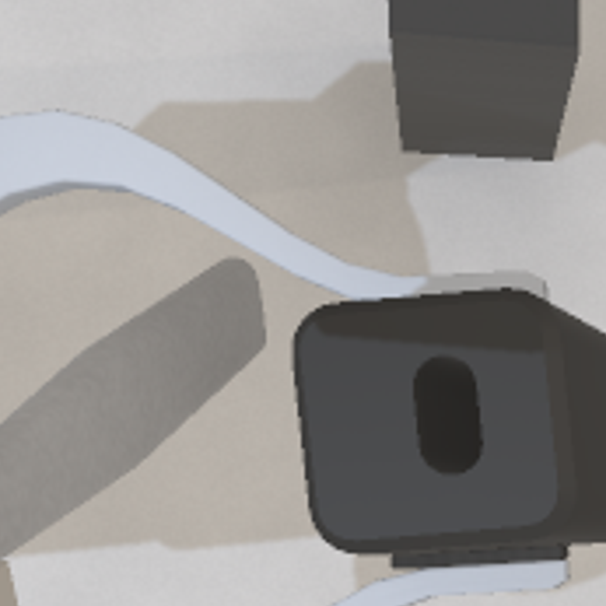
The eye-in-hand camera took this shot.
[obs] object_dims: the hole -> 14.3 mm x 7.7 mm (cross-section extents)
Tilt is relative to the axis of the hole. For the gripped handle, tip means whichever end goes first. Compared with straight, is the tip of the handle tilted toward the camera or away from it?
The tip is tilted 16° away from the camera.

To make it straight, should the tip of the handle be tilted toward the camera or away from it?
The tip should be tilted 16° toward the camera.

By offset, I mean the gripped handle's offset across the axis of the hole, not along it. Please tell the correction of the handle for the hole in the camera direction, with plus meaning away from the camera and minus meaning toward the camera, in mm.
-21.3 mm

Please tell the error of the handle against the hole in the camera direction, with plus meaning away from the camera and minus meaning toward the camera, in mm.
+21.3 mm

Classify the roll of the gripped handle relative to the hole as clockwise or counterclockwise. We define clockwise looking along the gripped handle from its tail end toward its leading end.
Clockwise

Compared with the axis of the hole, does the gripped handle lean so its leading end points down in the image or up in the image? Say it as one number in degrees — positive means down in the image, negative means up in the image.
-16

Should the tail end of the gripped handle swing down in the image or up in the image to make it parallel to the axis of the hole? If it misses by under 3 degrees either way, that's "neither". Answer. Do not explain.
Up
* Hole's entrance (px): (447, 415)
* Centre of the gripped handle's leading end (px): (249, 300)
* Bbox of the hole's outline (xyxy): [412, 355, 482, 475]
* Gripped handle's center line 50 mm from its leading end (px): (104, 414)
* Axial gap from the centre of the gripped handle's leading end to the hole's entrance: 10.3 mm
